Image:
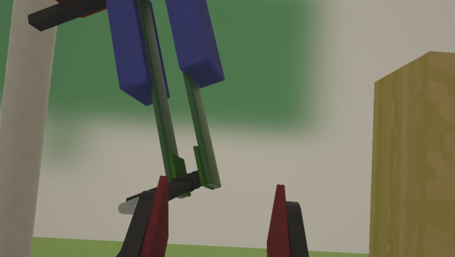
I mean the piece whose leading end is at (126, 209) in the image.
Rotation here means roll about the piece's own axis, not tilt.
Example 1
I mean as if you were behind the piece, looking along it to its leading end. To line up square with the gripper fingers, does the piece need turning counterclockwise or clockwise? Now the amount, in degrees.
clockwise, 19°

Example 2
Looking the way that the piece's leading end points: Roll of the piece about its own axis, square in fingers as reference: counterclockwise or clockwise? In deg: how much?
counterclockwise, 19°

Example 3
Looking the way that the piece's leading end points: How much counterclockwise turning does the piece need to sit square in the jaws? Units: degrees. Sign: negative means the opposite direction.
-19

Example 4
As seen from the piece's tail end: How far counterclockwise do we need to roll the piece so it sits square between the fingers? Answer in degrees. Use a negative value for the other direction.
-19
